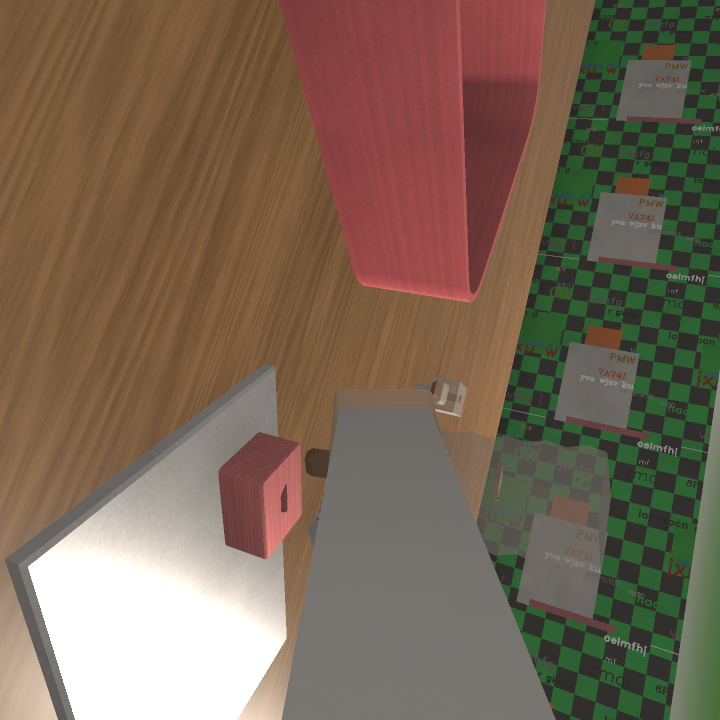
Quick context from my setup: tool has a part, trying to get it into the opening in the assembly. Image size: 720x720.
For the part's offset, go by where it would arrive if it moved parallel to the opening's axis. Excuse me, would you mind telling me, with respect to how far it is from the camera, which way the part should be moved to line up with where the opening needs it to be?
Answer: Farther from the camera
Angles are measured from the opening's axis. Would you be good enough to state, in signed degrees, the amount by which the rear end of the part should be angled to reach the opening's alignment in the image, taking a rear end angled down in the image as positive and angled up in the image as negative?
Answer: +6.3°
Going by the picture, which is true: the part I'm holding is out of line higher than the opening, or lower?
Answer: higher
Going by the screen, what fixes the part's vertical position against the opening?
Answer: Bring it lower
